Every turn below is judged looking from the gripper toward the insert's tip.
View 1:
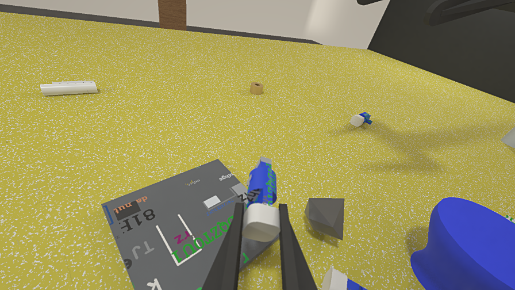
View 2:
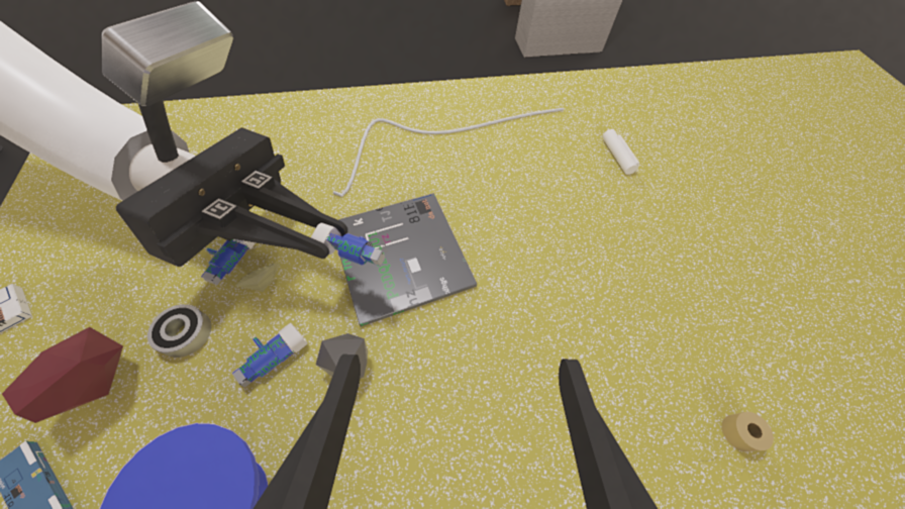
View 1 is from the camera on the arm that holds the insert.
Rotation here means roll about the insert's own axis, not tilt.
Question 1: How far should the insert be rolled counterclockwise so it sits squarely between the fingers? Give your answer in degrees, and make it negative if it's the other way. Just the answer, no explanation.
21

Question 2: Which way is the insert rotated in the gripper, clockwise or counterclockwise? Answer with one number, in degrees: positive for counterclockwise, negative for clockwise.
-21

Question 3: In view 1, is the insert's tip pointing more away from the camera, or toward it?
Away
